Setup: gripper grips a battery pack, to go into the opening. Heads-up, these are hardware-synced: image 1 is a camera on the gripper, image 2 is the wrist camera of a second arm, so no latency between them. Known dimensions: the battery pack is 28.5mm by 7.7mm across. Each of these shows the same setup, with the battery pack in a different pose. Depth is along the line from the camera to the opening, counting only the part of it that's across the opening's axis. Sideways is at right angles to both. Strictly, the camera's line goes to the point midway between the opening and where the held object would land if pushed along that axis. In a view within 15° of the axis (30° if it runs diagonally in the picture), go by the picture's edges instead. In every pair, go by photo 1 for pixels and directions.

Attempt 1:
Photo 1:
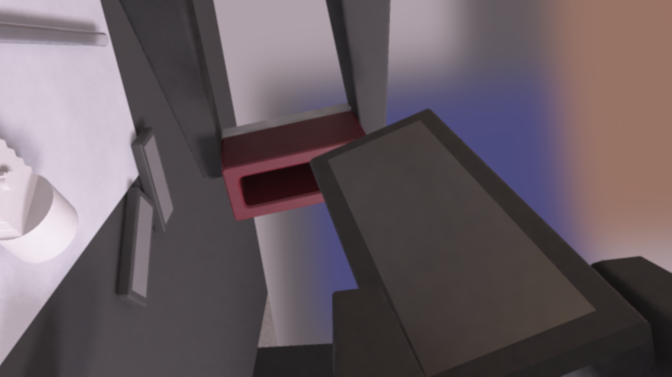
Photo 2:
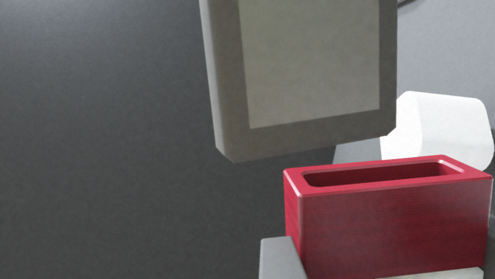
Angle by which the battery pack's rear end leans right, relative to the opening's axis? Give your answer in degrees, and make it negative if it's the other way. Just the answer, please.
+1.5
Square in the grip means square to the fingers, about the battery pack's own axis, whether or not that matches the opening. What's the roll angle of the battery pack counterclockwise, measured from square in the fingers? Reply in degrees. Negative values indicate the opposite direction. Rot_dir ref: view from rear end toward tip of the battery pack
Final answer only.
+19.5
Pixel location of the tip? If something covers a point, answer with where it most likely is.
(372, 145)
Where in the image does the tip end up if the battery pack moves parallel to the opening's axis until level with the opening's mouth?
(363, 128)

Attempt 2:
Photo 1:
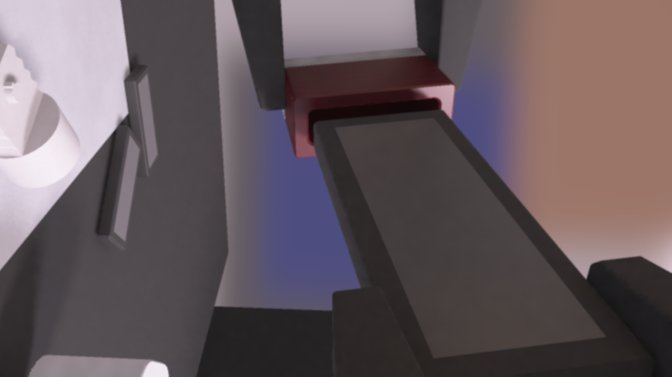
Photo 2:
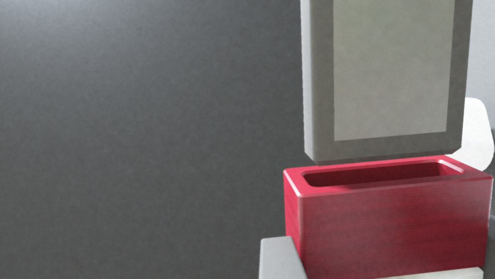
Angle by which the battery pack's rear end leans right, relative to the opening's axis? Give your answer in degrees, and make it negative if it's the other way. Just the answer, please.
0.0
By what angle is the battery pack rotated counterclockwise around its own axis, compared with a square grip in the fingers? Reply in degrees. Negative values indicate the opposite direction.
0.0
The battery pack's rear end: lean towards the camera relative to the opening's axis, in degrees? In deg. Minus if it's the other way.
0.0
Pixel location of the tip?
(377, 128)
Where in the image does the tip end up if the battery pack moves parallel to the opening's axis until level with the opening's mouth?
(374, 122)

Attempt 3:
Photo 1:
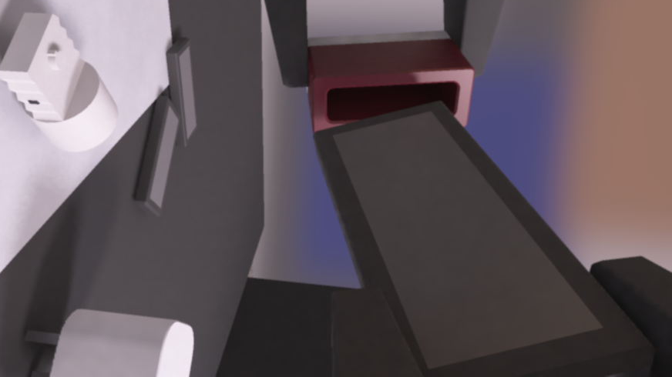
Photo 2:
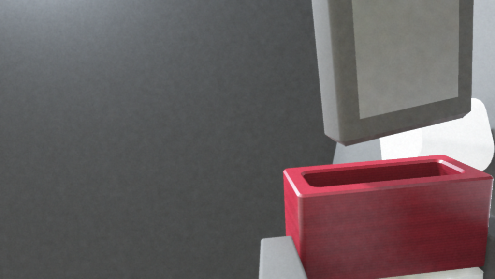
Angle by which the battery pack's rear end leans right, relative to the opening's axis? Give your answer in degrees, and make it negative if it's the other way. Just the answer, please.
+5.7
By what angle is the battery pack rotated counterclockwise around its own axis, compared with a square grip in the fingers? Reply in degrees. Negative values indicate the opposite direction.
+9.4
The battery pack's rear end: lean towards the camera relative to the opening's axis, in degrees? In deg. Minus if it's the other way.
+0.1
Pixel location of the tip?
(377, 128)
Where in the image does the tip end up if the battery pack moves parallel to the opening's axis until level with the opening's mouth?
(372, 111)

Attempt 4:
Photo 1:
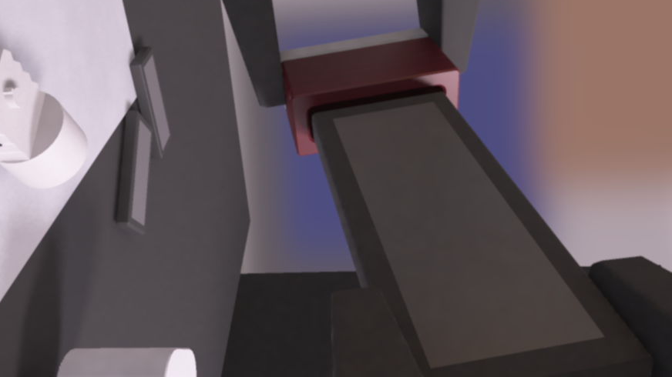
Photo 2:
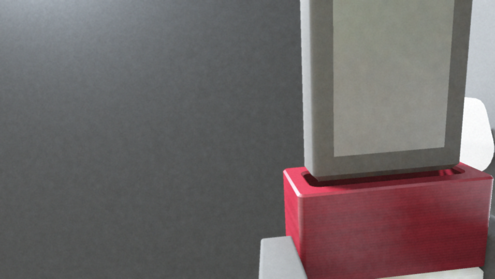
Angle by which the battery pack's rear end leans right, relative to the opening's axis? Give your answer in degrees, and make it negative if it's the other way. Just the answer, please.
-0.1
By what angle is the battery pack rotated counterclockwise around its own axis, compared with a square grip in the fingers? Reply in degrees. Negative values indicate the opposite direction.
+4.7
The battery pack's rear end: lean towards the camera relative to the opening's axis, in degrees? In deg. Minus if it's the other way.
0.0
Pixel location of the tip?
(377, 114)
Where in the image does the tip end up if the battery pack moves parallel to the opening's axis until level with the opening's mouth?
(377, 114)

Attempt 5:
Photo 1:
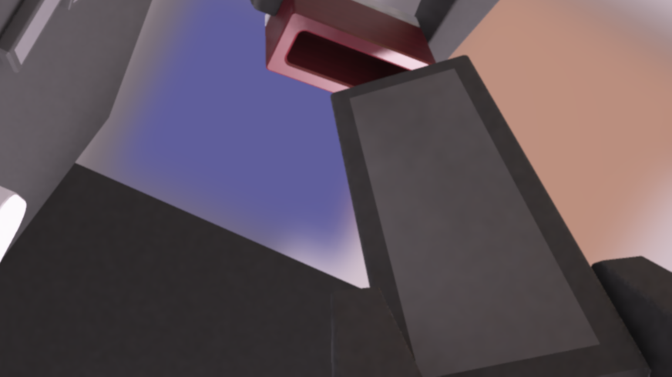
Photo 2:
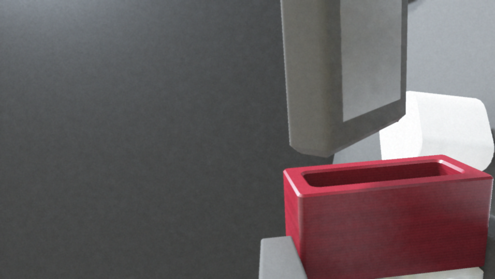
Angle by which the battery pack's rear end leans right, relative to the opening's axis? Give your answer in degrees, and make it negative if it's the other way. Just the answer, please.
+1.3
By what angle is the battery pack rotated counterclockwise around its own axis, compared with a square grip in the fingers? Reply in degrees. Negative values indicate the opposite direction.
+16.0
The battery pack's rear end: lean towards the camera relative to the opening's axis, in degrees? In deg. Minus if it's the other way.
-0.8
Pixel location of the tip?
(399, 84)
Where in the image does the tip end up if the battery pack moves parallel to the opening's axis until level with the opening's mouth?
(391, 62)

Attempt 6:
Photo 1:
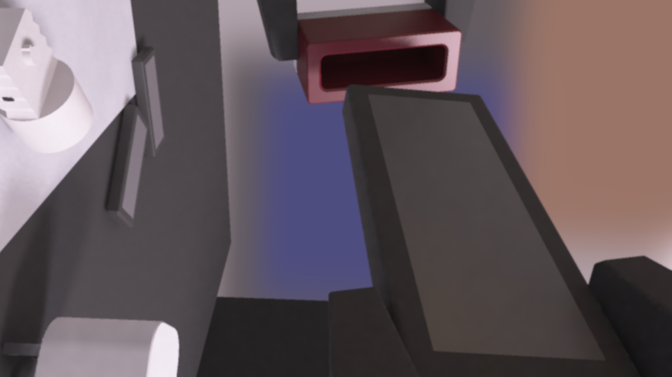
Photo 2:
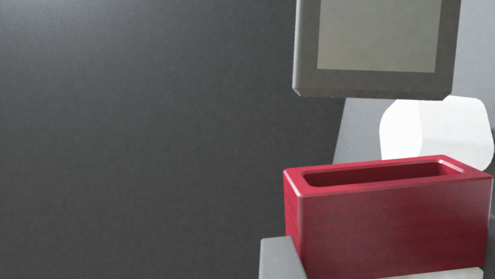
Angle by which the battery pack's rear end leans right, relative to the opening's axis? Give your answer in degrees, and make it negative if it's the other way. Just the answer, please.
-6.0
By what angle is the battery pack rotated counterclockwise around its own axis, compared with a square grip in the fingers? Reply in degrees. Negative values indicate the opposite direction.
-7.7
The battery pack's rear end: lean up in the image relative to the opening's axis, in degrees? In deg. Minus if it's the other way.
-6.6
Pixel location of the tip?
(410, 101)
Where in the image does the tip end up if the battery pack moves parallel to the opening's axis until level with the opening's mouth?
(391, 76)
